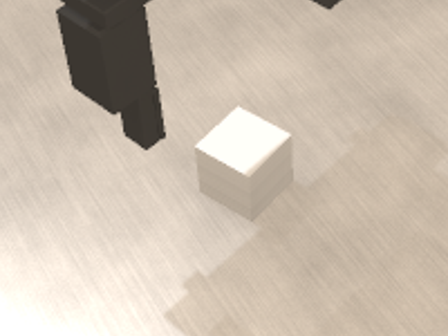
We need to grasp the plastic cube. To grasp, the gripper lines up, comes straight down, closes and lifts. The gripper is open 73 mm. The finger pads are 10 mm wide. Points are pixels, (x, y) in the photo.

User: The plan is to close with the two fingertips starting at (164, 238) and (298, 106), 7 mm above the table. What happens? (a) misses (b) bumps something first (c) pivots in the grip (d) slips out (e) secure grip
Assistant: e
